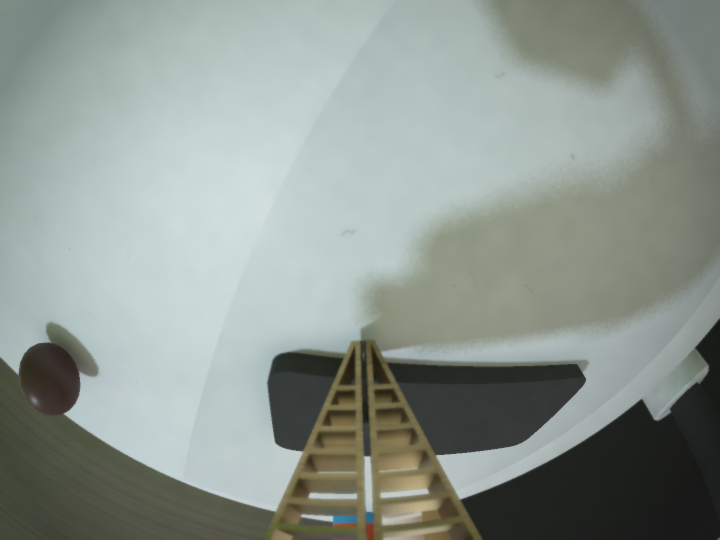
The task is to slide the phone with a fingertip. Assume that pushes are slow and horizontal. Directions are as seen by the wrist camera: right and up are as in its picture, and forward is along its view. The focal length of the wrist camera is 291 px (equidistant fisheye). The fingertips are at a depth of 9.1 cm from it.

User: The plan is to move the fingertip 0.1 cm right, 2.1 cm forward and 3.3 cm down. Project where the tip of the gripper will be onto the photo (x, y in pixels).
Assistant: (364, 412)

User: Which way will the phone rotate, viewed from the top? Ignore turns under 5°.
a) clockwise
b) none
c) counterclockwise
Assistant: c

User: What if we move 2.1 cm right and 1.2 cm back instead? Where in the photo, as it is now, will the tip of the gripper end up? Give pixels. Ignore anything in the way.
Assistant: (437, 362)
